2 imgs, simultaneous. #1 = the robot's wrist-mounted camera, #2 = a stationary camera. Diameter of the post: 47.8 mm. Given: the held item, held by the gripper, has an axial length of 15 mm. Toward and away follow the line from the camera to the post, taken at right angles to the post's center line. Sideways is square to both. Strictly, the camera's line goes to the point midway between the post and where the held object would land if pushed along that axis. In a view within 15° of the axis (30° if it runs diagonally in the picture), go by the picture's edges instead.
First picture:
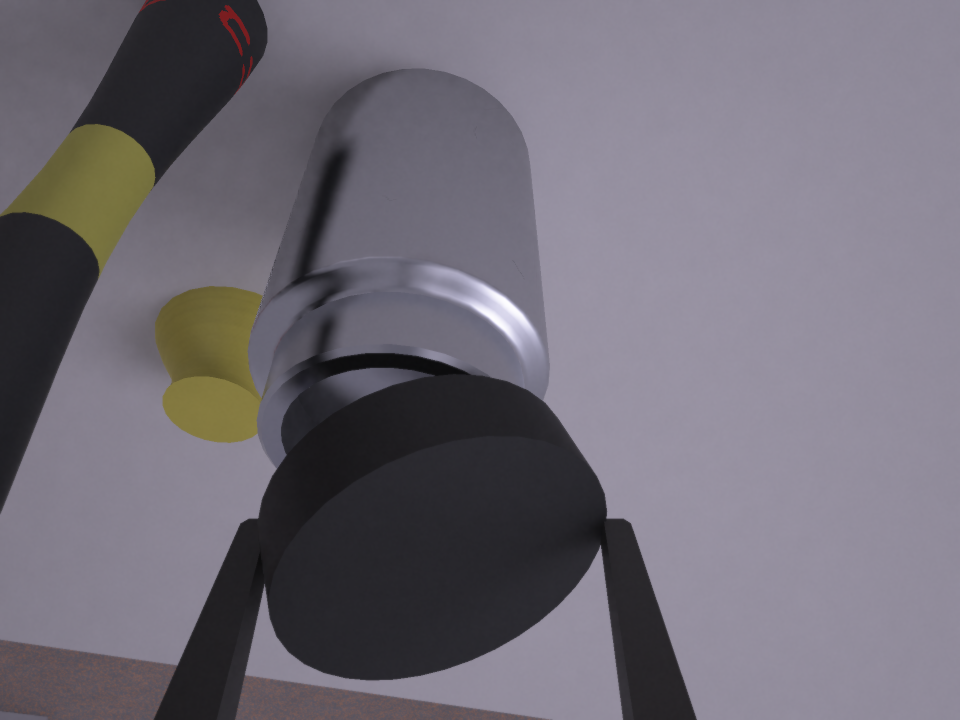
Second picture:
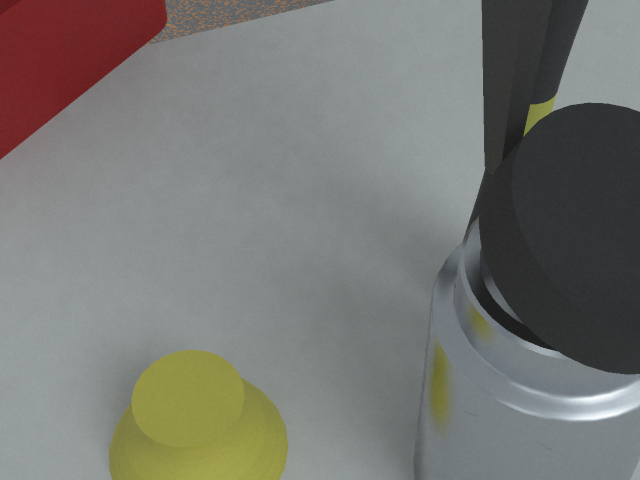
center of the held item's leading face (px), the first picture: (423, 503)
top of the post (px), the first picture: (393, 445)
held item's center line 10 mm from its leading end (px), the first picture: (440, 548)
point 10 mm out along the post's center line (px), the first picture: (387, 492)
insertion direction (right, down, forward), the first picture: [0.00, -0.70, 0.71]
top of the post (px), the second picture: (570, 265)
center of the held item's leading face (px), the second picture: (598, 252)
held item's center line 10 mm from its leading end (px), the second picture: (624, 228)
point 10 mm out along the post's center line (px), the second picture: (579, 235)
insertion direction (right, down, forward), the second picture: [0.01, 0.64, 0.77]
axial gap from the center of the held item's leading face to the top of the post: 11.2 mm
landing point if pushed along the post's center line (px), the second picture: (588, 285)
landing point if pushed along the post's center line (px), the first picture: (426, 450)
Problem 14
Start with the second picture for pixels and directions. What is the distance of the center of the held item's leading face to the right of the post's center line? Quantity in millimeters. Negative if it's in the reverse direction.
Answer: +4.6
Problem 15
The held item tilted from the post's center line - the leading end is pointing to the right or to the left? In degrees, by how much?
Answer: 21 degrees left
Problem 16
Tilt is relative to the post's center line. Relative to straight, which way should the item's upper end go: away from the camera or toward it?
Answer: Its upper end should go away from the camera.
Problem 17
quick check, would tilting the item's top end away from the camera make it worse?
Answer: no
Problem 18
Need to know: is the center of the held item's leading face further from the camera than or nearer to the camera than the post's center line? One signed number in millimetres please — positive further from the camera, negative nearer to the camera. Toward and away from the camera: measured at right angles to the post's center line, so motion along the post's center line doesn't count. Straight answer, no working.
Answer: -4.0
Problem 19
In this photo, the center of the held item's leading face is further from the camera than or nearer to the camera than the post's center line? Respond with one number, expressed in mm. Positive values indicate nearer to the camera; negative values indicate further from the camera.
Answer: +4.0
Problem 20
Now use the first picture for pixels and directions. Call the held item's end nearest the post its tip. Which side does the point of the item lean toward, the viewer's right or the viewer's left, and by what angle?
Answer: The viewer's left, 19°
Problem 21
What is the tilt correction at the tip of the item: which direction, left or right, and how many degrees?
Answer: Right, 19°
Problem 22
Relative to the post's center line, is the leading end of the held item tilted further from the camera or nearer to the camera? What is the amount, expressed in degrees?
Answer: 10 degrees further
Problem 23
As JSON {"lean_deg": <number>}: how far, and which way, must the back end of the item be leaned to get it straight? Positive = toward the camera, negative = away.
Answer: {"lean_deg": -10}
